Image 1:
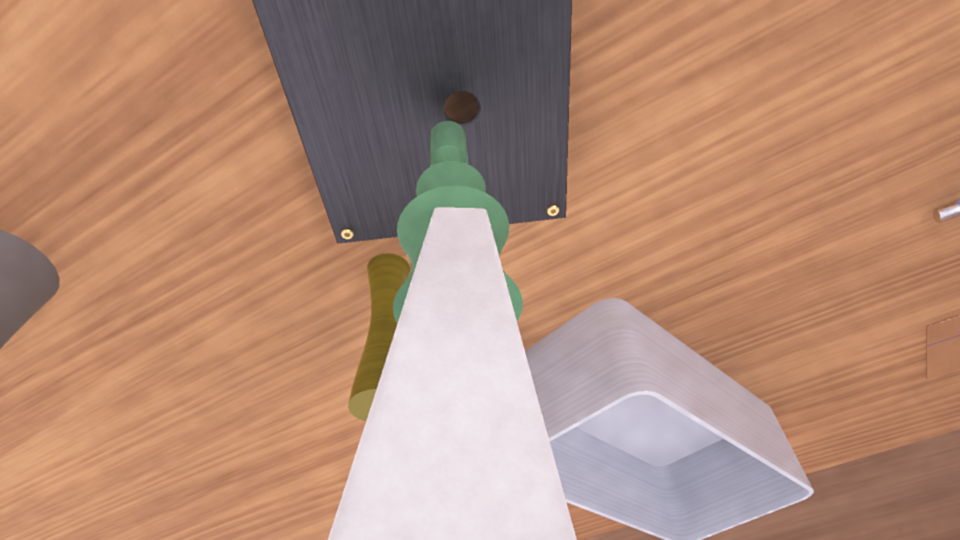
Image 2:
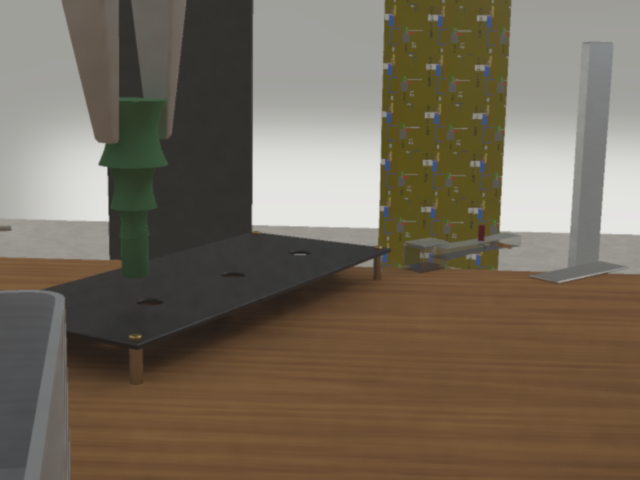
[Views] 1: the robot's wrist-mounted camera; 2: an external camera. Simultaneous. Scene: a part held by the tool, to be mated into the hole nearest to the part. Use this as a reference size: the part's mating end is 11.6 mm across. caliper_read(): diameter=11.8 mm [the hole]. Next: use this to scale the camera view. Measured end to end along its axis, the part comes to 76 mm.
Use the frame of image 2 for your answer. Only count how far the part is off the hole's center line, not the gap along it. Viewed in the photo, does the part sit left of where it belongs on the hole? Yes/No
Yes

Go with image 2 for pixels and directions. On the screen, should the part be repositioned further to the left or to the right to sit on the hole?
It should be repositioned further to the right.

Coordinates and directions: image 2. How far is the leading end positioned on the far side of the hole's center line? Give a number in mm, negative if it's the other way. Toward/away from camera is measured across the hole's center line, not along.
1.2

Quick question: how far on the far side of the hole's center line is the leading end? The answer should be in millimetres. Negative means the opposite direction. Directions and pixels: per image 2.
1.2
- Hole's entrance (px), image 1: [461, 108]
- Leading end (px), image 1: [447, 136]
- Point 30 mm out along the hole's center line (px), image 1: [466, 157]
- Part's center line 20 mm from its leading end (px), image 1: [449, 170]
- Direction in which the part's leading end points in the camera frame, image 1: [-0.07, -0.69, 0.72]
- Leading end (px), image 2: [135, 275]
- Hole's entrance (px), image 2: [150, 301]
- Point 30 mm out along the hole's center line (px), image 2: [148, 234]
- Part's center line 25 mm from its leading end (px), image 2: [134, 219]
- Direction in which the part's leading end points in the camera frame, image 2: [-0.02, 0.98, 0.19]
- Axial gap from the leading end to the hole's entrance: 11.6 mm
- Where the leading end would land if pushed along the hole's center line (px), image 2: [135, 301]
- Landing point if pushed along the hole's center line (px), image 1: [446, 118]
